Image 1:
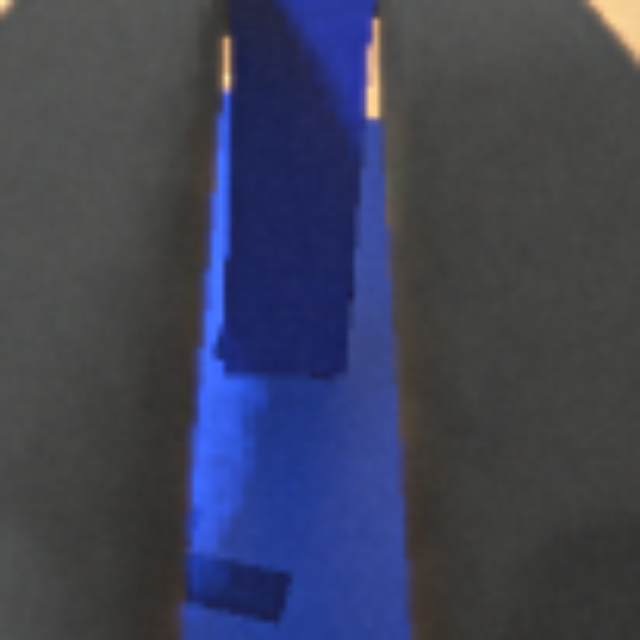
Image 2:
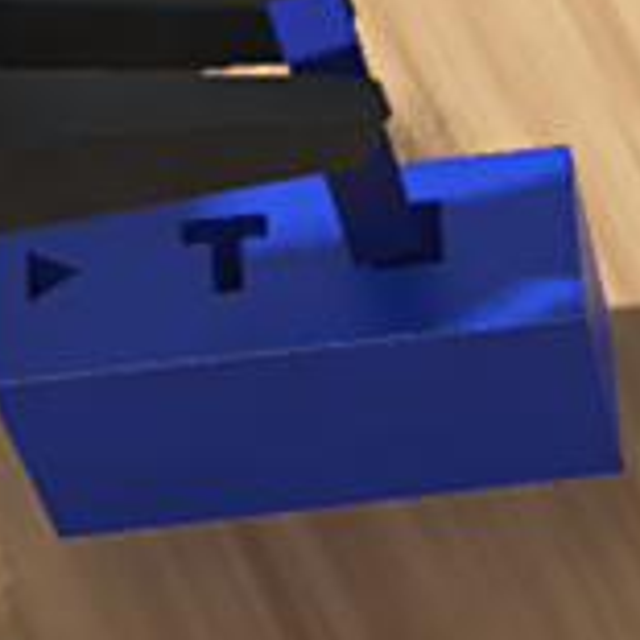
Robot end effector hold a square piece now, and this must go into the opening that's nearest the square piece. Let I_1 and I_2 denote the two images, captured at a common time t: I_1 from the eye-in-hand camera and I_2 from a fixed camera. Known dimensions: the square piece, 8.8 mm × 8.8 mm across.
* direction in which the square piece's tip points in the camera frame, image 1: [-0.05, 0.74, 0.67]
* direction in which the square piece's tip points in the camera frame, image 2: [-0.03, 0.39, 0.92]
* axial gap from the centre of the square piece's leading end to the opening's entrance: 2.9 mm

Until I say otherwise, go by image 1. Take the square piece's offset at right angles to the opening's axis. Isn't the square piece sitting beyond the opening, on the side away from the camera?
No

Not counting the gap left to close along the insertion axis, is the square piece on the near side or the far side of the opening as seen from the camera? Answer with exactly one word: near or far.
near
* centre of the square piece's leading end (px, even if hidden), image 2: (379, 229)
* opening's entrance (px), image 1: (285, 319)
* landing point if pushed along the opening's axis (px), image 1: (284, 352)
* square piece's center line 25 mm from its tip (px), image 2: (347, 131)
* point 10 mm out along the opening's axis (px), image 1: (287, 236)
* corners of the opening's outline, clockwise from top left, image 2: (366, 206), (439, 198), (445, 262), (371, 270)
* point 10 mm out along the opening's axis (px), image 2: (393, 195)
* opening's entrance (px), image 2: (405, 234)
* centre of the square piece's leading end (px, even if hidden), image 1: (285, 328)

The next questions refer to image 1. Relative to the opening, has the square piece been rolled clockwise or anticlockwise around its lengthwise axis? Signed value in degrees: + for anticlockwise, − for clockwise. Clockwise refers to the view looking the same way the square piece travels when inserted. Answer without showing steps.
13

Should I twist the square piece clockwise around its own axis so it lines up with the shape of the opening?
yes
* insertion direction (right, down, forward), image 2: [-0.03, 0.40, 0.92]
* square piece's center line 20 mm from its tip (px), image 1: (293, 153)
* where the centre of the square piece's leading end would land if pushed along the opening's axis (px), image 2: (383, 241)
